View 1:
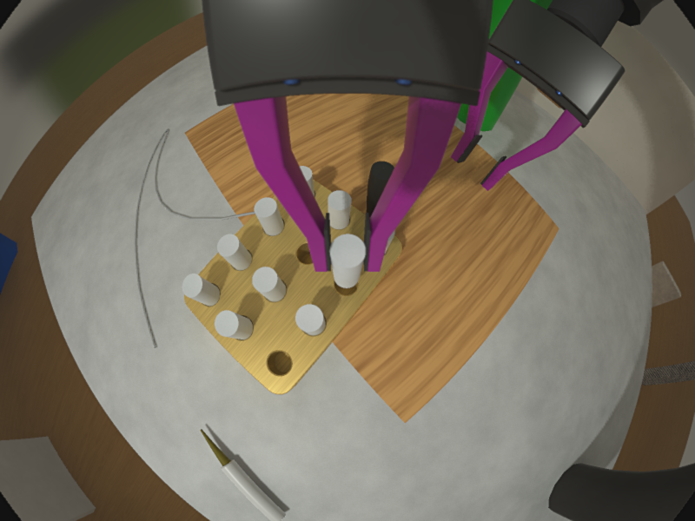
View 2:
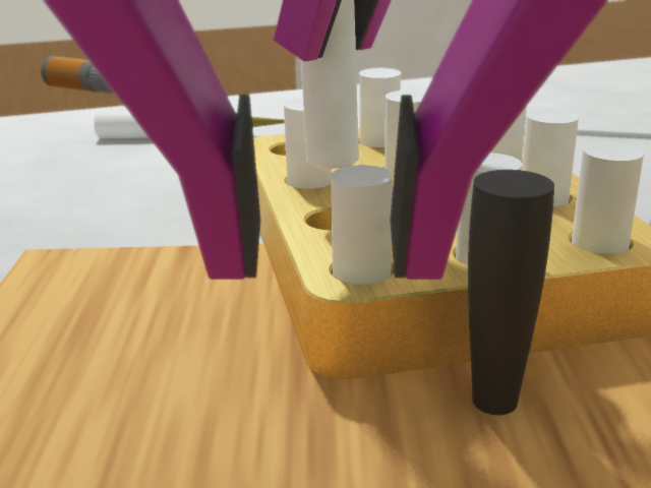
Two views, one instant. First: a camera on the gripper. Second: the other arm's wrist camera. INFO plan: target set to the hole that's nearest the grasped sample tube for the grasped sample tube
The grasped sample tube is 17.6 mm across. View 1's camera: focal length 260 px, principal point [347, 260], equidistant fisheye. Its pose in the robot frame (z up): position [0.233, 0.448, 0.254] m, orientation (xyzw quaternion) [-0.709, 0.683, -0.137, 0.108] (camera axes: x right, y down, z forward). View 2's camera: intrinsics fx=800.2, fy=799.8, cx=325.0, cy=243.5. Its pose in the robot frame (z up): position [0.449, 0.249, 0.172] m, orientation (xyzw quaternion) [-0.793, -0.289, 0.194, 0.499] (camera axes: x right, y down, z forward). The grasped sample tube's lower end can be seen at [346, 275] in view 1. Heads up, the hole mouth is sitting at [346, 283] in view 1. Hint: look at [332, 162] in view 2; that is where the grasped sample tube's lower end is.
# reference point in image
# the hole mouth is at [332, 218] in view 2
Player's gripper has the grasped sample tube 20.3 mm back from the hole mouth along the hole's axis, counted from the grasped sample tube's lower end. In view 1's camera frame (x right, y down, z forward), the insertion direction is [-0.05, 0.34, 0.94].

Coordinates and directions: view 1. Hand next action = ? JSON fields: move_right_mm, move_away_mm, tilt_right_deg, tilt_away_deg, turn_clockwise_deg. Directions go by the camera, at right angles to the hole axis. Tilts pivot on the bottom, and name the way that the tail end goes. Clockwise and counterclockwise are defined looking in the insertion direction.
{"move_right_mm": 0.8, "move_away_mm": 0.1, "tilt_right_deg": 1, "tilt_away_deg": 4, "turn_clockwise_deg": 0}
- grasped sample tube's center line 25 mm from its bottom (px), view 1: [346, 266]
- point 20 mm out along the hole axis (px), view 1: [347, 276]
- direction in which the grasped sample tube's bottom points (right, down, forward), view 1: [-0.01, 0.28, 0.96]
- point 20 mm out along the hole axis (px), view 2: [331, 163]
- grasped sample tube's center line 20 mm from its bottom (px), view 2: [330, 102]
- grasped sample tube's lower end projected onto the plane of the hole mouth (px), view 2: [333, 217]
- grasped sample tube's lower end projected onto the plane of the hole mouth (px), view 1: [345, 283]
